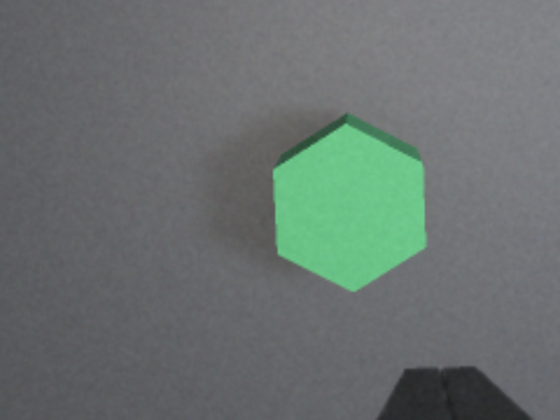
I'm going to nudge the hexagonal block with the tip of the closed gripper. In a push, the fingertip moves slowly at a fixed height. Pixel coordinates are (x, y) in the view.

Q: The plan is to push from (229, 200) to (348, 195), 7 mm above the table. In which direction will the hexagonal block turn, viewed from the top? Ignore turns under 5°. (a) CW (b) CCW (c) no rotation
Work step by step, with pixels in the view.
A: In the view, it goes mostly right.
The center of mass is at (350, 199).
The push's line passes through the center of mass.
Pushing right, through the center of mass, slides it with almost no turn.
Answer: c
